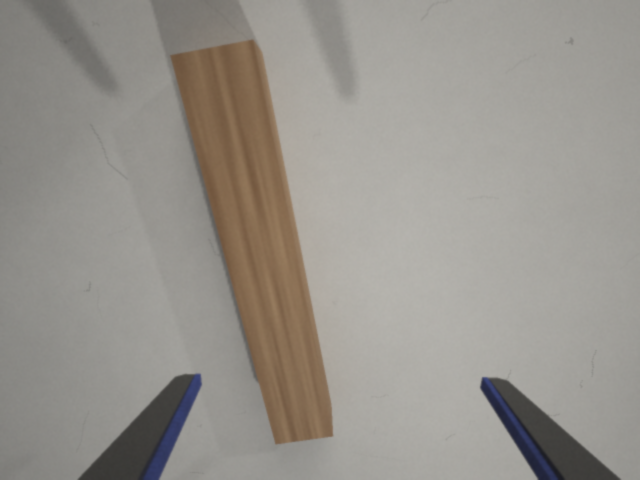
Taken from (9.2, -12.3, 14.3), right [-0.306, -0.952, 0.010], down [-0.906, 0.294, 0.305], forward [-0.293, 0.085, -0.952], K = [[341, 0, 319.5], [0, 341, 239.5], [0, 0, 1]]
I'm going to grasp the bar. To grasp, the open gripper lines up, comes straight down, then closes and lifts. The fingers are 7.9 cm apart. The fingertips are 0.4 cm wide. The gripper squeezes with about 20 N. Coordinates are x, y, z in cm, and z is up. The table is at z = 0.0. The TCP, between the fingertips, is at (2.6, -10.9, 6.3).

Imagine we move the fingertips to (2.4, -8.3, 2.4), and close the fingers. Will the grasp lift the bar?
No.
